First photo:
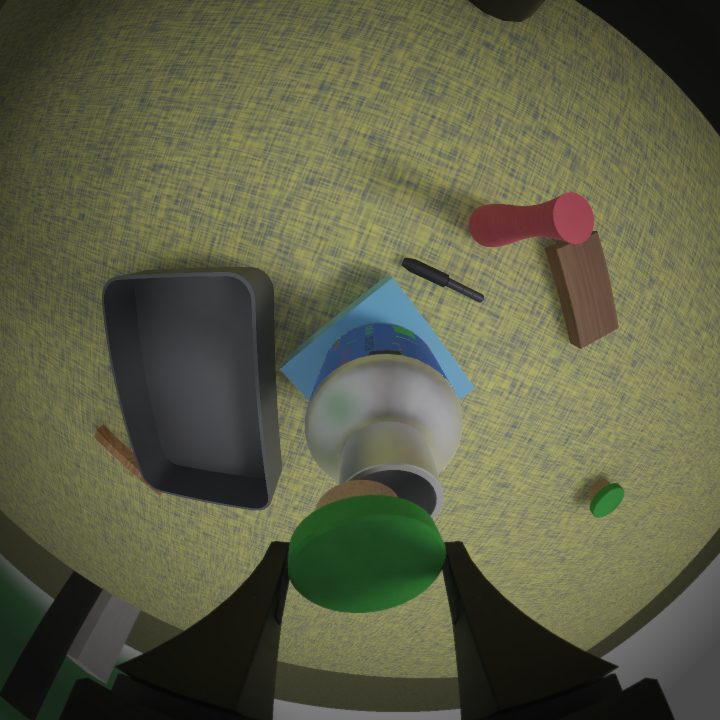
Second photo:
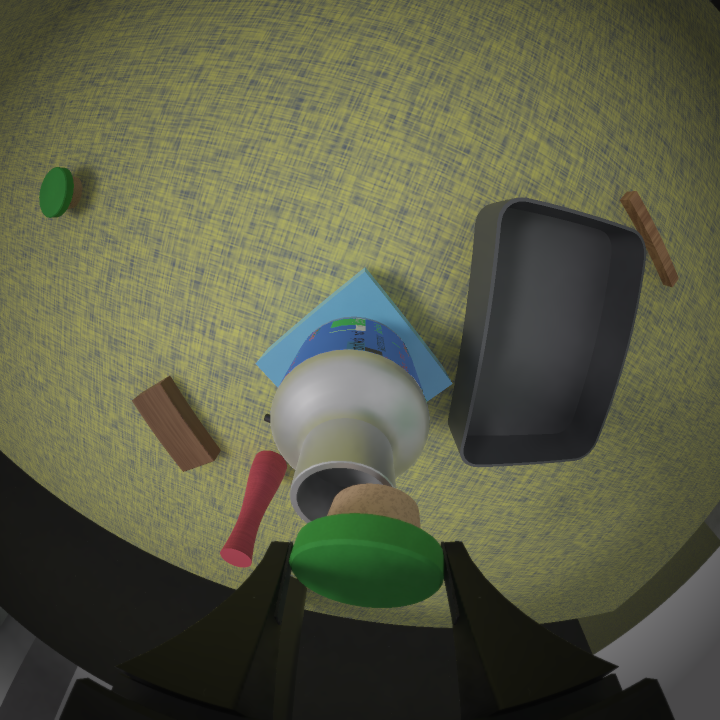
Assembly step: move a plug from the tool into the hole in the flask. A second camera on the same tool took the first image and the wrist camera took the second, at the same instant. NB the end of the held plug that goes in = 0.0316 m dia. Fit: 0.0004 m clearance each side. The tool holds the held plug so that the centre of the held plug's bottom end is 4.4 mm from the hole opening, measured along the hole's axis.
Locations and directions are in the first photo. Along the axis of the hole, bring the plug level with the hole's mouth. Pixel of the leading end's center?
(358, 505)
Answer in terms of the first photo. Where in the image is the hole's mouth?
(390, 505)
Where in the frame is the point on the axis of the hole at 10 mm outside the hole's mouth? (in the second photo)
(341, 524)
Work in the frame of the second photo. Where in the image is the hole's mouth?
(343, 502)
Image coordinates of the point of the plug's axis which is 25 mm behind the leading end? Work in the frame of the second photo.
(365, 576)
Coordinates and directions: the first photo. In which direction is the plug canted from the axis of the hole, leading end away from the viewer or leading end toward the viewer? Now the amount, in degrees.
Away, 5.0°
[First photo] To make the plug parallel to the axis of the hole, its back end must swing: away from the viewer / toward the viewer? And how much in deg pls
Away, 5.0°
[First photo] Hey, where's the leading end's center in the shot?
(358, 514)
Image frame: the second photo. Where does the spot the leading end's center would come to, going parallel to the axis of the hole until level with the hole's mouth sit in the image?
(375, 503)
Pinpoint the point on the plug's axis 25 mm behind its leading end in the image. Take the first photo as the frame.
(368, 569)
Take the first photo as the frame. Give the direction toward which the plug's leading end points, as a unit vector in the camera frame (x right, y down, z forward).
[-0.13, -0.23, 0.97]
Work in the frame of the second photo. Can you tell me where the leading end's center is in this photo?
(375, 512)
